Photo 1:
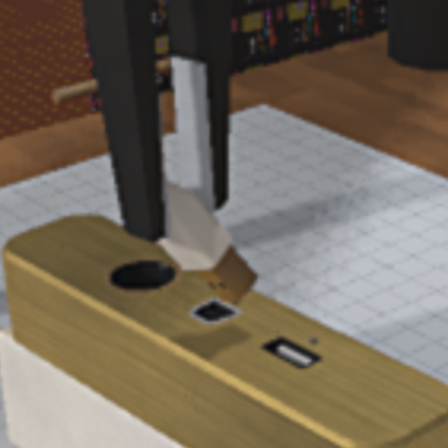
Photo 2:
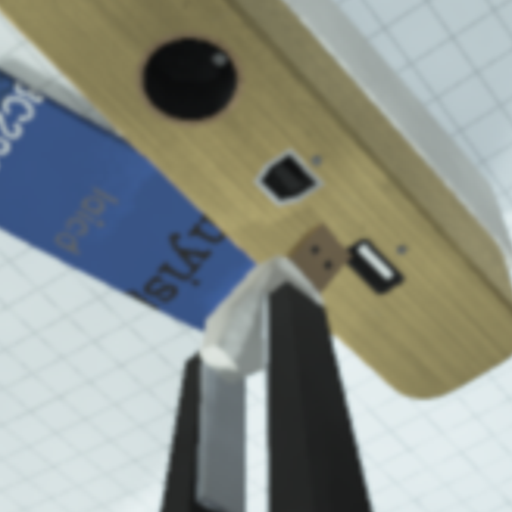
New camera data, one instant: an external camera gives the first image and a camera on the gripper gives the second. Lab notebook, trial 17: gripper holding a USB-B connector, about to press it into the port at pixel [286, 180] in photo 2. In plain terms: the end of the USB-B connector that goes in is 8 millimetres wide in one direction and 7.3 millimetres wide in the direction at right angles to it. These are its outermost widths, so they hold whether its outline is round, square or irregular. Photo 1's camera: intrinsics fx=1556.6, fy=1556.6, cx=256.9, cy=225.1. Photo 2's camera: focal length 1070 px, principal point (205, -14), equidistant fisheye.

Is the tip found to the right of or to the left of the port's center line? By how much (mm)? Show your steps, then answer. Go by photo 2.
Tip at (325, 244), port at (286, 180)
Gap along the axis ≈ 9.3 mm
Pushed straight in, it lands at (321, 213)
Its miss has a component of 30.7 px to the right
Scale that way ≈ 5.52 px/mm
Offset = 30.7 / 5.52 = 5.6 mm
So: Right, 5.6 mm
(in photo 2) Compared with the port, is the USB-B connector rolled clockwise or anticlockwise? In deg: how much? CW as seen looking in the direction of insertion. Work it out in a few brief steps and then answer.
Across its tip, its midline runs from (310, 227) to (339, 260)
Matched to the port, that would run from (312, 226) to (337, 261)
So it's rolled about 8° anticlockwise
So: Anticlockwise, 8°
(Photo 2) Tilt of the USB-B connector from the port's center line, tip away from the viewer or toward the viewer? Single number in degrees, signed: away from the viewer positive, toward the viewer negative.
-2
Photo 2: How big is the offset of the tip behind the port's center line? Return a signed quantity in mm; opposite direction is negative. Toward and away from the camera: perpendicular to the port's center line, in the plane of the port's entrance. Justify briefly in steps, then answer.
Photo 2: tip at (325, 244), port at (286, 180)
Photo 1: tip at (240, 290), port at (213, 312)
Let g be the gap along the axis, d the offset away from photo 2's camera, and s the offset to the right in photo 2
s ≈ 5.6 mm
In photo 2 it looks 12.0 mm out along the axis: 0.56 g + 0.83 d - 0.02 s = 12.0
In photo 1 it looks 4.5 mm out along the axis: 0.88 g - 0.47 d + 0.05 s = 4.5
Solving: g = 9.3 mm, d = 8.3 mm
So: 8.3
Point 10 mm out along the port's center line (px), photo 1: (210, 273)
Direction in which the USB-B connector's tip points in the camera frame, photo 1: [0.58, 0.68, 0.45]
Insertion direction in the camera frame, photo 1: [0.04, 0.90, 0.42]
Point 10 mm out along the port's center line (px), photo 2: (289, 212)
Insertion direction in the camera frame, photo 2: [0.02, -0.40, 0.92]
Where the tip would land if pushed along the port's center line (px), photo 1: (242, 326)
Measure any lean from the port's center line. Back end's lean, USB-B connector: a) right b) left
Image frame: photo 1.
b
